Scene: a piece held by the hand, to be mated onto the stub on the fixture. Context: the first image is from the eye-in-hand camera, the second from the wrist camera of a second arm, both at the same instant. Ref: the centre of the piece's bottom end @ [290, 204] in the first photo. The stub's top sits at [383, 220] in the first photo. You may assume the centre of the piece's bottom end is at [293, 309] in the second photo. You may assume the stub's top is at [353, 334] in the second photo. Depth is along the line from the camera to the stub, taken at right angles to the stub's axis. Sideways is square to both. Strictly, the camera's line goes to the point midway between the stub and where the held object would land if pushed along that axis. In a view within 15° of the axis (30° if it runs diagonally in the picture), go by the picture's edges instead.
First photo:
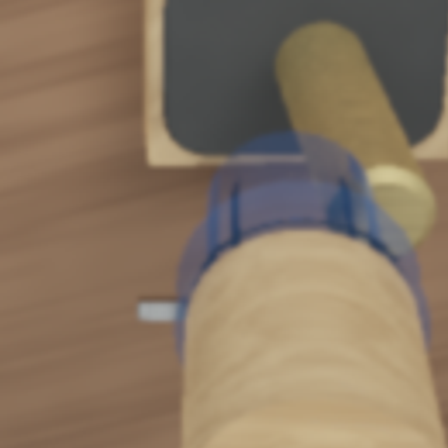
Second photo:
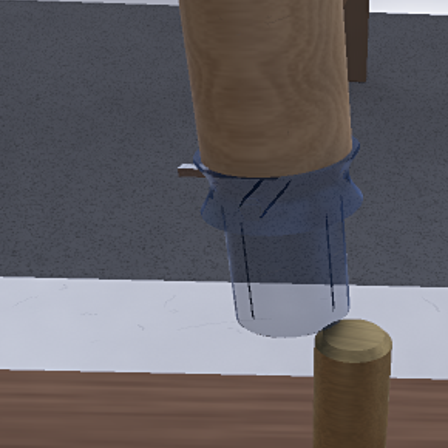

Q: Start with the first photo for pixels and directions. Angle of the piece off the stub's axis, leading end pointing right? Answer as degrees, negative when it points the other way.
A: 5.2
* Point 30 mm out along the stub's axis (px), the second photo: [359, 188]
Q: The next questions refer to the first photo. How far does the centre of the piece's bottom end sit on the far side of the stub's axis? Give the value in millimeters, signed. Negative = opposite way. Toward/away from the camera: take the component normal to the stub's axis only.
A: -7.7
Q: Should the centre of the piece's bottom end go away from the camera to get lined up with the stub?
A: Yes
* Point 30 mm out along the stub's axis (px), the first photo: [430, 336]
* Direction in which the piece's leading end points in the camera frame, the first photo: [0.12, -0.42, 0.90]
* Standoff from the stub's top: 1.2 mm
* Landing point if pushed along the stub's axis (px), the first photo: [288, 200]
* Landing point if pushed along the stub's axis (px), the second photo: [293, 315]
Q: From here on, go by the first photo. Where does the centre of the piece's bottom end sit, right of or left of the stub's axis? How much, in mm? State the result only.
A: Left, 11.2 mm
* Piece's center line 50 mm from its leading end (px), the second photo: [266, 54]
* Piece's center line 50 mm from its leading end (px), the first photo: [308, 415]
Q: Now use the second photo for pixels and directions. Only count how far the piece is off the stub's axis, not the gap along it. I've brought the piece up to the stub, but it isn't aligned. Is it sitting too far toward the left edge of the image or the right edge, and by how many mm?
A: The left edge, 11.7 mm
